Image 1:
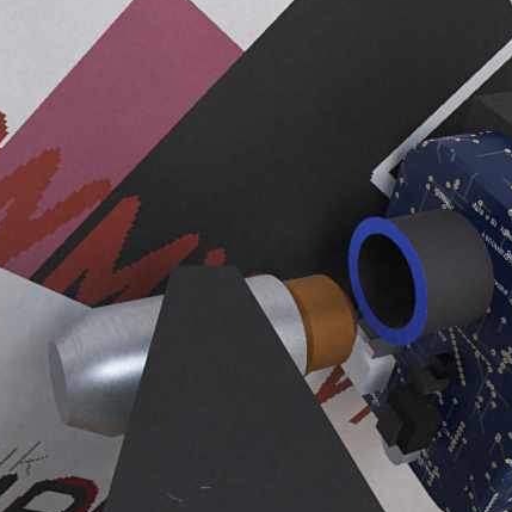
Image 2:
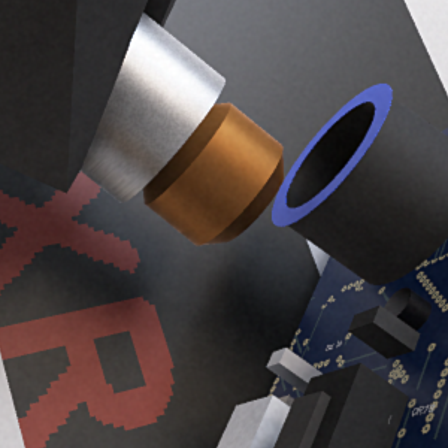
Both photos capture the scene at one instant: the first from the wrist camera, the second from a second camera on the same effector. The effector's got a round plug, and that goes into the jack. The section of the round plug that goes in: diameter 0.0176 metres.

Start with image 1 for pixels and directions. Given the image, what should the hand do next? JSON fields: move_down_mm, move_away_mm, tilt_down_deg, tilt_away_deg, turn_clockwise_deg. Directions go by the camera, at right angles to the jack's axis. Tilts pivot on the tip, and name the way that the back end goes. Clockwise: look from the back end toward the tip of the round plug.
{"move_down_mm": -4.4, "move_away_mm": -11.5, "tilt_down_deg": 1, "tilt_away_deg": 4, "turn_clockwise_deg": 0}
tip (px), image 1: (338, 316)
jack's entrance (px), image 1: (384, 281)
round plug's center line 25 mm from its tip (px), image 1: (223, 343)
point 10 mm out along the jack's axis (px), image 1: (337, 292)
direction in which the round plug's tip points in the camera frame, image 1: [0.91, -0.13, 0.39]
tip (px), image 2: (252, 206)
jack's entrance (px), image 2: (328, 155)
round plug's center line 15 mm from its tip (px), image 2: (165, 136)
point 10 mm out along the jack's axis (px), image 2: (269, 112)
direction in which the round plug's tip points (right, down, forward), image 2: [0.78, 0.63, 0.02]
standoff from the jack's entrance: 0.0050 m
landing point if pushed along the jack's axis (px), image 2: (282, 228)
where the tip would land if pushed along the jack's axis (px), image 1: (360, 311)
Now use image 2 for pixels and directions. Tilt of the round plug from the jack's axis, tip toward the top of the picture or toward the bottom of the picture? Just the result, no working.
down
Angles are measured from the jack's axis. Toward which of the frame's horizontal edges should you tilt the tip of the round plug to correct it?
Toward the top edge
